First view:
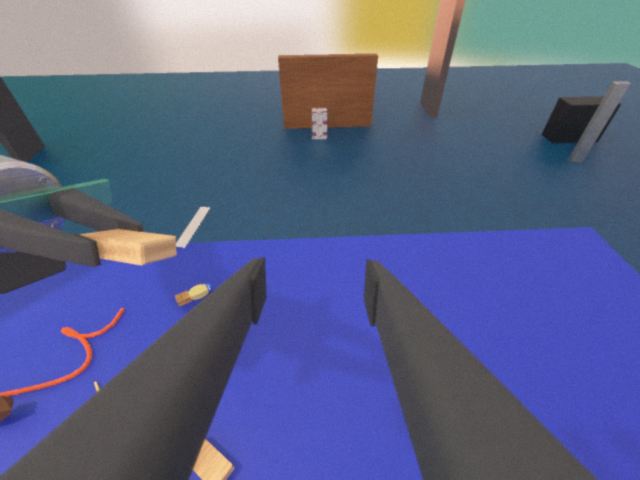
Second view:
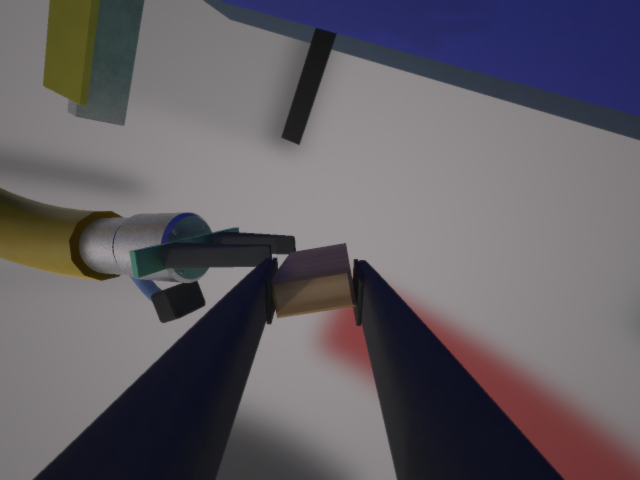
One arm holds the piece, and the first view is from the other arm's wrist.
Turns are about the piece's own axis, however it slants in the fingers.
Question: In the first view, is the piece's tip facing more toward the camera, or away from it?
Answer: toward
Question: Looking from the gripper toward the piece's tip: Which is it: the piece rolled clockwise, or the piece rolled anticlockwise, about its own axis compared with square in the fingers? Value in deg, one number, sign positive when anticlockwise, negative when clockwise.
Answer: 11
